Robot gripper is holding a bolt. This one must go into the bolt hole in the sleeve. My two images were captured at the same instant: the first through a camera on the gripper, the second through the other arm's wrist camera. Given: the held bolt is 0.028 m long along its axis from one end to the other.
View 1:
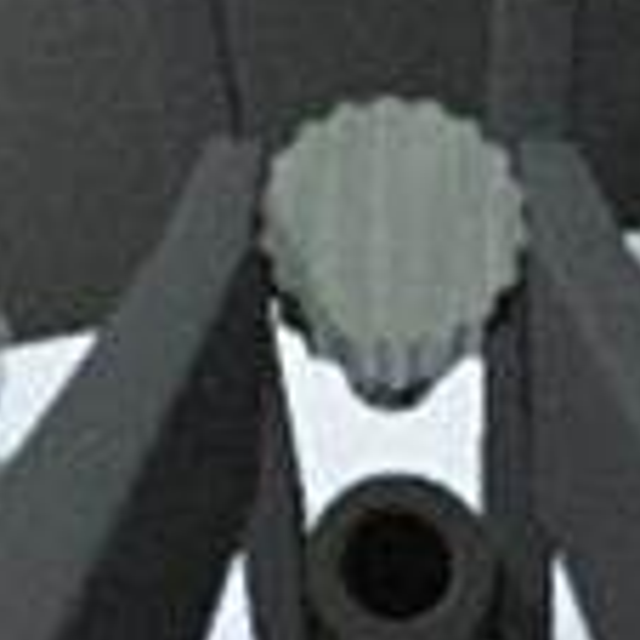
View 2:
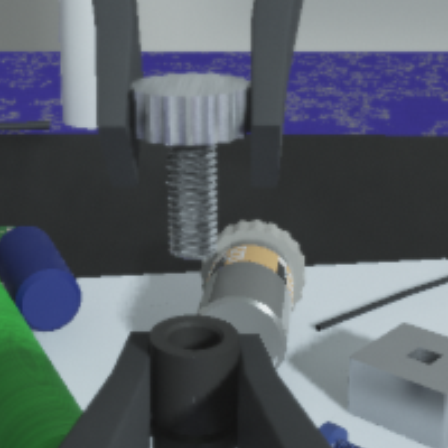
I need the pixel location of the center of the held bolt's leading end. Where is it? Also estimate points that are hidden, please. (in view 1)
(390, 369)
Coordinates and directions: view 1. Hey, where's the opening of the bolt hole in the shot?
(398, 563)
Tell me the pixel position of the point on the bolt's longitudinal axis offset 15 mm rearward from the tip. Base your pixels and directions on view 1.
(391, 291)
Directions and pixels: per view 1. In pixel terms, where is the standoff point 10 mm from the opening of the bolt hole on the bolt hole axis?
(397, 518)
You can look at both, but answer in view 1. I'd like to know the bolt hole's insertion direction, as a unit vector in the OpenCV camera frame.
[0.09, 0.62, 0.78]
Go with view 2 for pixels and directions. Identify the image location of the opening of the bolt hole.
(194, 335)
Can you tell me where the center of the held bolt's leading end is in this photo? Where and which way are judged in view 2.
(193, 251)
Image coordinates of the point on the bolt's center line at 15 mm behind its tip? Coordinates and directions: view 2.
(191, 162)
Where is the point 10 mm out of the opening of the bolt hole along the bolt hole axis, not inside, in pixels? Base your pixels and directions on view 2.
(194, 283)
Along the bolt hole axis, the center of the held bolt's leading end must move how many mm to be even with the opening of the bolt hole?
19.6 mm
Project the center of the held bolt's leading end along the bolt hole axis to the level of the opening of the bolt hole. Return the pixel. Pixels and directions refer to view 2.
(193, 358)
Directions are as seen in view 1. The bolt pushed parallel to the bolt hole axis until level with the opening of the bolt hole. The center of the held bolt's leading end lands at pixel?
(394, 465)
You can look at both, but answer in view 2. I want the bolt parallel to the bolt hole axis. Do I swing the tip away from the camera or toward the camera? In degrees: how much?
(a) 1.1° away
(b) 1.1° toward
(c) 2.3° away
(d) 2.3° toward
c
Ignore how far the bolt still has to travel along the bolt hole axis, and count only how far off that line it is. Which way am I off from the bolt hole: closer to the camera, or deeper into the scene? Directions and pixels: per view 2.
Closer to the camera.
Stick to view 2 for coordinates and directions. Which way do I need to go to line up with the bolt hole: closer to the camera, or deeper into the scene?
Deeper into the scene.
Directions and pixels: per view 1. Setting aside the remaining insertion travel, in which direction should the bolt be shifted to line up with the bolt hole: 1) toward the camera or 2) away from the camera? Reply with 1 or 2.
1
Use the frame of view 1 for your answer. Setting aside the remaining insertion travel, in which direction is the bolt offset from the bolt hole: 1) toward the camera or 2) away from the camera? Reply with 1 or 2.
2
